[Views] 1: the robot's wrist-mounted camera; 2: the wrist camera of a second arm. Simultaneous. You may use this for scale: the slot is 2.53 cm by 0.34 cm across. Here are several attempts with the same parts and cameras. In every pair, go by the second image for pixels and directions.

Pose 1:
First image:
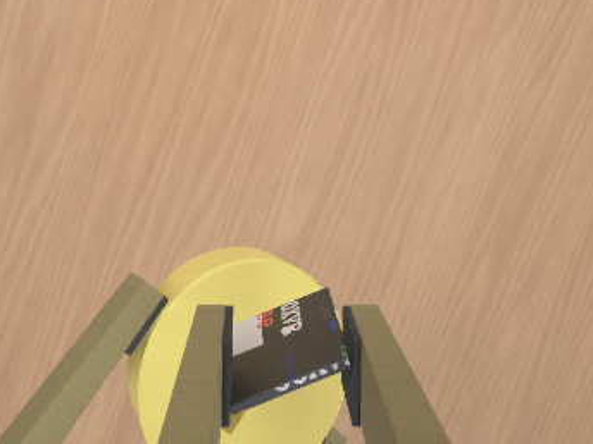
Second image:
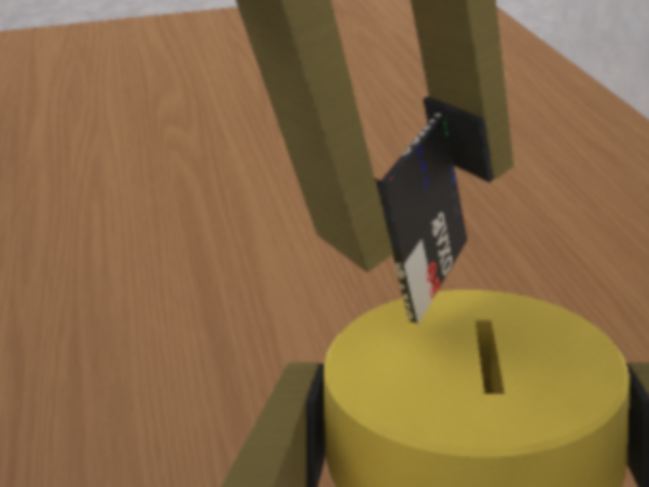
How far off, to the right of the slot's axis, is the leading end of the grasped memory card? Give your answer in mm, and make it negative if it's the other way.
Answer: -9.2
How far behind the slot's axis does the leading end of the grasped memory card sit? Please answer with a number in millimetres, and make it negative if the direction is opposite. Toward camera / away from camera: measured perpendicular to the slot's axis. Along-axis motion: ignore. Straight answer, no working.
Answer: +16.0
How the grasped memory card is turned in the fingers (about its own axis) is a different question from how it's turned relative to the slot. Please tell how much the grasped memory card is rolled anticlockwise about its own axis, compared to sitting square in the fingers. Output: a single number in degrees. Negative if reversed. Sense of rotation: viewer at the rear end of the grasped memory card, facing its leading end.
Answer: +22

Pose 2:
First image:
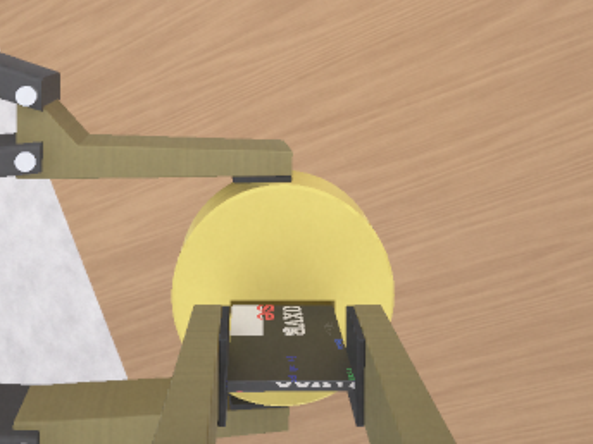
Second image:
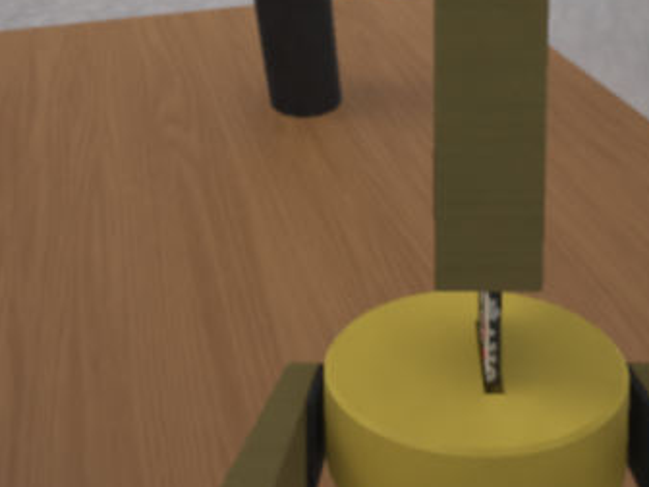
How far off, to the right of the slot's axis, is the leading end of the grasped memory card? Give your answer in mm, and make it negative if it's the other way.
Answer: 0.0
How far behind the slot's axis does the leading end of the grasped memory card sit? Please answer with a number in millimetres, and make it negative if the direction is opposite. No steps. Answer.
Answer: 0.0
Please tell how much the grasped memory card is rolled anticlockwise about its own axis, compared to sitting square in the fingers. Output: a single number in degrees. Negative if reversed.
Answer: 0

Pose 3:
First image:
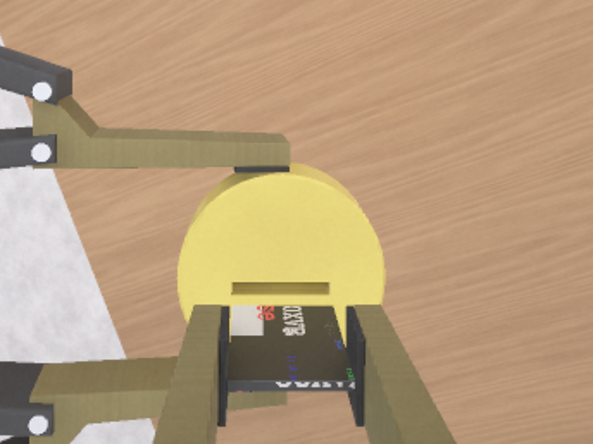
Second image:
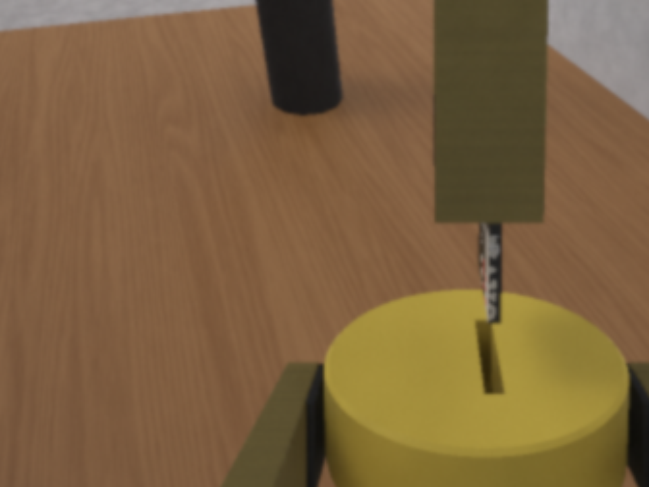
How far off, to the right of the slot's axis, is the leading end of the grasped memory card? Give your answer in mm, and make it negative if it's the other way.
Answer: 0.0
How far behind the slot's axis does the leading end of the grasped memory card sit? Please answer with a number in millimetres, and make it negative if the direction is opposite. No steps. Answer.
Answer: 0.0
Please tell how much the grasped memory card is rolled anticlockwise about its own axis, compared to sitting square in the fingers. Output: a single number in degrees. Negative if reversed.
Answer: 0

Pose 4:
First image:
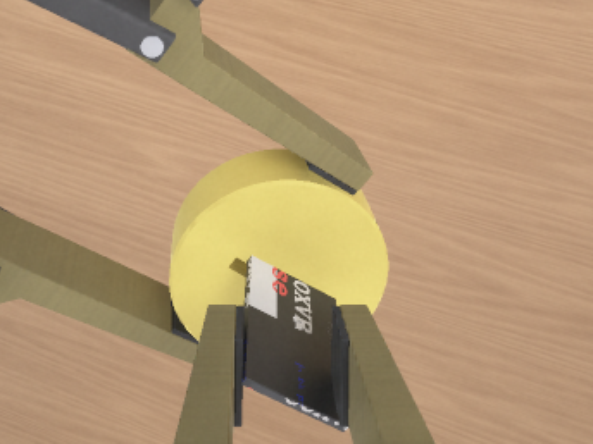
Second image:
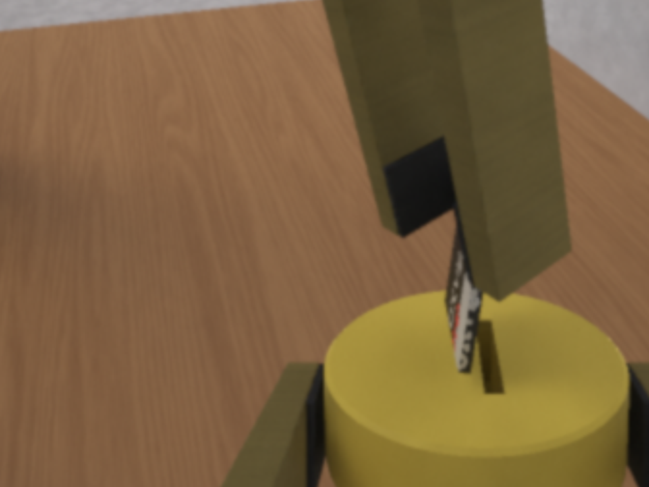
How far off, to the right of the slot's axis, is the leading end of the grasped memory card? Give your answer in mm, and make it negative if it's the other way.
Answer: -5.8
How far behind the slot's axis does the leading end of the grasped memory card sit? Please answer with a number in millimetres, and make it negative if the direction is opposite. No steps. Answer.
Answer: +0.1
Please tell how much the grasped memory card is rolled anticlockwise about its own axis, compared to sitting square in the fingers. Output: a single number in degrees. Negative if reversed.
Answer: -32

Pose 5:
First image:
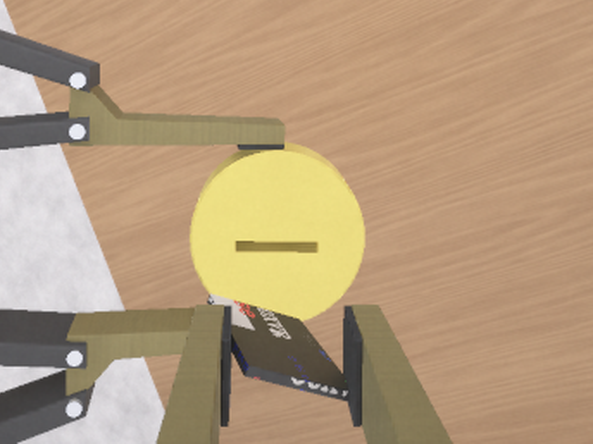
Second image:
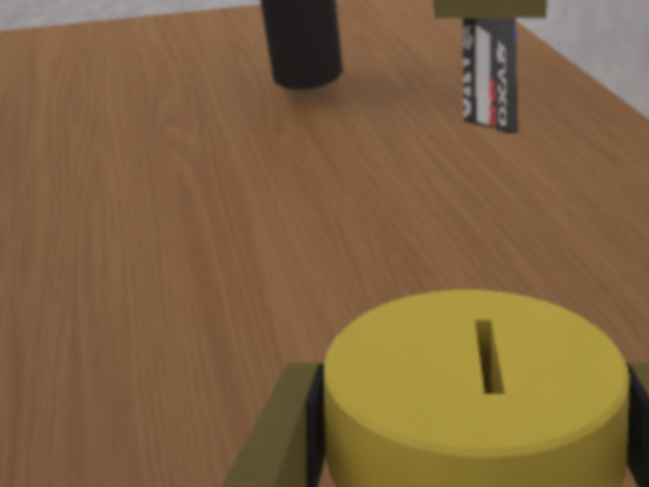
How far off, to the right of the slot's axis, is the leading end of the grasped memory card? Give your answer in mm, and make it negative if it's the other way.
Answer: +0.6
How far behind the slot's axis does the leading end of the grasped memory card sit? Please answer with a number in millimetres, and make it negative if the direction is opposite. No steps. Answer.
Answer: -7.0
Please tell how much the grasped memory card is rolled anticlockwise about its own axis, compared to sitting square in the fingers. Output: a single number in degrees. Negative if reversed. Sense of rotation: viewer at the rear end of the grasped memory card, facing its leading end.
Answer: -22
